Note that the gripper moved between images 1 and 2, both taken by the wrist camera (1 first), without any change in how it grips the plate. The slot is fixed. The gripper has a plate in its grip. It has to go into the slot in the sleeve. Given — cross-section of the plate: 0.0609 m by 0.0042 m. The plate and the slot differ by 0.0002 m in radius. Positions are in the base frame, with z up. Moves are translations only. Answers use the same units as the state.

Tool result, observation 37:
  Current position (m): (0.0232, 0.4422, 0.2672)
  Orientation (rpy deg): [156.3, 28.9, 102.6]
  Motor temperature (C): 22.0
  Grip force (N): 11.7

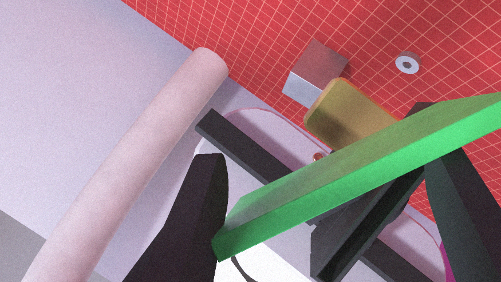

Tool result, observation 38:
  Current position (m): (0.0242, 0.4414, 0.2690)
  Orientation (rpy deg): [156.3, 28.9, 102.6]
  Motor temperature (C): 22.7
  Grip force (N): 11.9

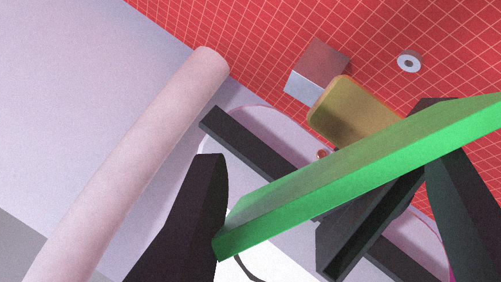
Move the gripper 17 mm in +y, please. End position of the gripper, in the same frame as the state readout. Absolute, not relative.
(0.0242, 0.4584, 0.2690)

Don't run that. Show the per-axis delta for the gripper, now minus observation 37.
(0.0010, -0.0008, 0.0018)

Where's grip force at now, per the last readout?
11.9 N
